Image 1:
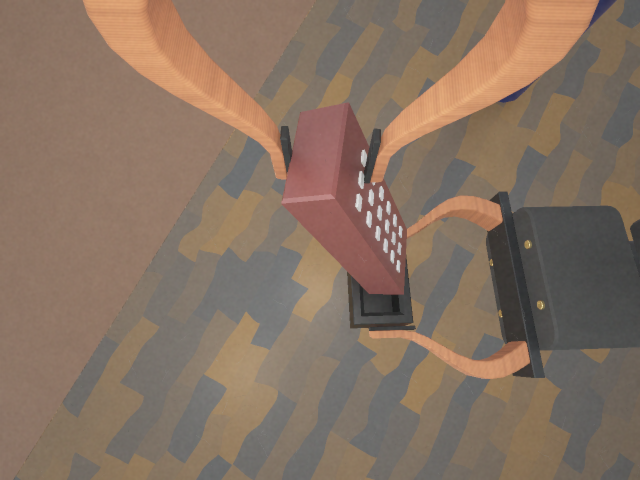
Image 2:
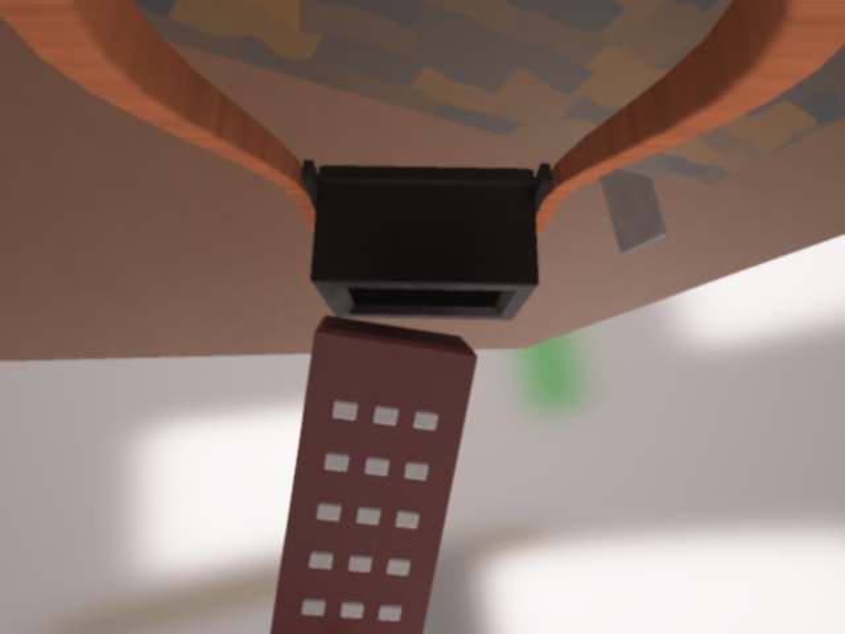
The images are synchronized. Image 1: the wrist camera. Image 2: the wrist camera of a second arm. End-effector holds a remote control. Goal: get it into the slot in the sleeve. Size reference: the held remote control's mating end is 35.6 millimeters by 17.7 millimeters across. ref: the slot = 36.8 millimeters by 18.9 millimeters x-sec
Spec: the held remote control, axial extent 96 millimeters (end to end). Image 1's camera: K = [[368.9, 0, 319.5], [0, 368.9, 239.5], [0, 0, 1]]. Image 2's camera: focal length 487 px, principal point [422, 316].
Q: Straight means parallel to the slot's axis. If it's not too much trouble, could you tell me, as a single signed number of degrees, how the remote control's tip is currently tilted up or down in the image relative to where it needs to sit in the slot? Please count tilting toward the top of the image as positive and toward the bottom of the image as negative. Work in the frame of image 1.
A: -8°
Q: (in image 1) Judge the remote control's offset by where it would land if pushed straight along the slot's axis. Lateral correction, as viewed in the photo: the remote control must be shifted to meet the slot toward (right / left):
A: Left
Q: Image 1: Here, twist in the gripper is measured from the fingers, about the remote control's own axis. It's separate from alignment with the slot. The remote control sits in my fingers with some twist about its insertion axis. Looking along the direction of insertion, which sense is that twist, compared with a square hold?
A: Clockwise
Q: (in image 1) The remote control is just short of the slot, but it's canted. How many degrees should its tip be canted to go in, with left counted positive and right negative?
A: +23°
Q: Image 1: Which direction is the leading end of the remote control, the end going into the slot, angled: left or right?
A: right
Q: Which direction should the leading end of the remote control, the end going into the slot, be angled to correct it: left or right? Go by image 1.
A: left
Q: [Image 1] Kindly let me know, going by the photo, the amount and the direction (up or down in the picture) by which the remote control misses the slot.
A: Up, 6.5 mm
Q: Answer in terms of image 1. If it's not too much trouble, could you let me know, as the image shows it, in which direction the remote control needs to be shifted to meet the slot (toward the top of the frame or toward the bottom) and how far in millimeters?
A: Toward the bottom of the frame, 6.5 mm
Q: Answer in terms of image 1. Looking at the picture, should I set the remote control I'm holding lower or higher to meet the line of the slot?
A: lower
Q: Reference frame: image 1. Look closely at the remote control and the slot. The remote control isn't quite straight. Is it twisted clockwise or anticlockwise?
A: clockwise
